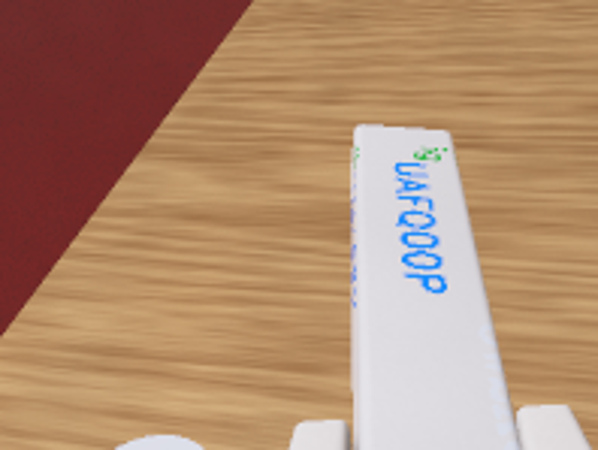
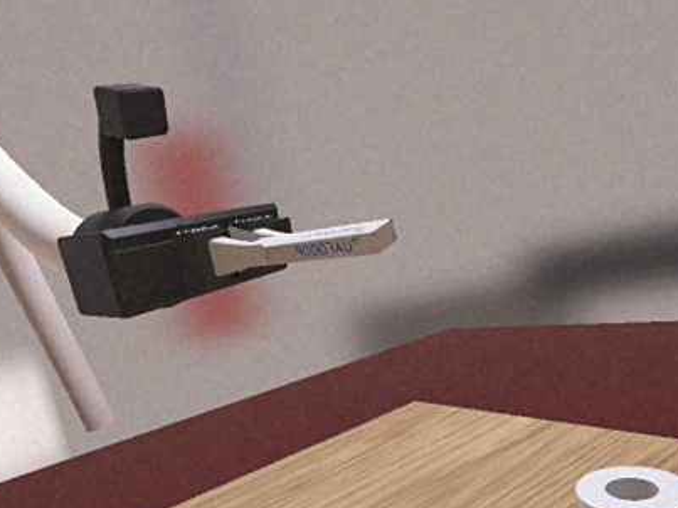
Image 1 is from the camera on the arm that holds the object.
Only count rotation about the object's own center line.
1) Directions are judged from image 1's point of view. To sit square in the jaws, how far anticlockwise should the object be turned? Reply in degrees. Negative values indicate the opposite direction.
10.9

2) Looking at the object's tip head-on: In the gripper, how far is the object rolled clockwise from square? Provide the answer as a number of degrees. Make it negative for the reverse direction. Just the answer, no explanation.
-10.9

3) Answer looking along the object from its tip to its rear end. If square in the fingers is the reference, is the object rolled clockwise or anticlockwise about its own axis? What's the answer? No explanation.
Anticlockwise

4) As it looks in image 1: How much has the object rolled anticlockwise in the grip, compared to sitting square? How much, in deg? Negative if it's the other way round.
-10.9
